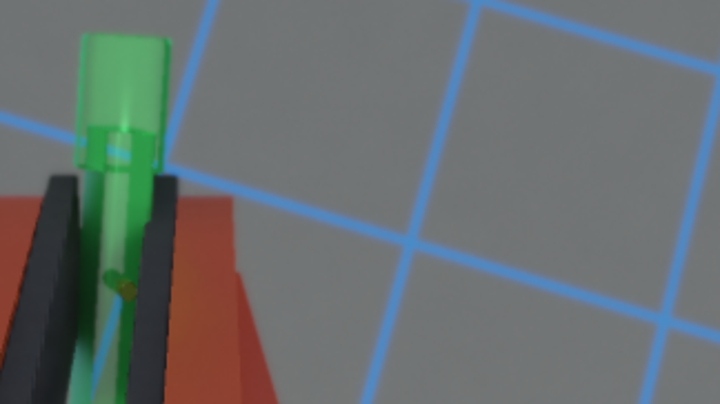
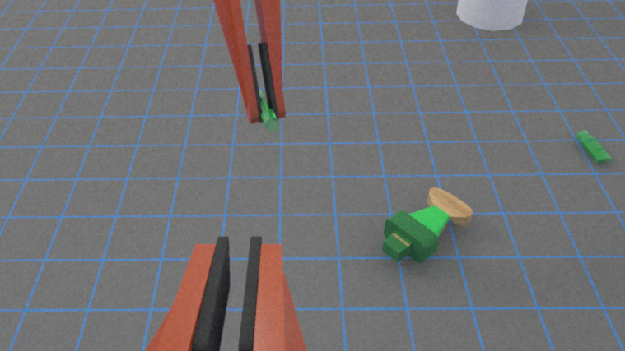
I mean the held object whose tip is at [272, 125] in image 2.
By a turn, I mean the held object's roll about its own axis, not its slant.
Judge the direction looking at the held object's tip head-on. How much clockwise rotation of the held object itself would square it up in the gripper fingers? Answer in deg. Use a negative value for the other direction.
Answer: 14
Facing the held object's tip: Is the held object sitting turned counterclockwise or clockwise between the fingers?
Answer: Counterclockwise
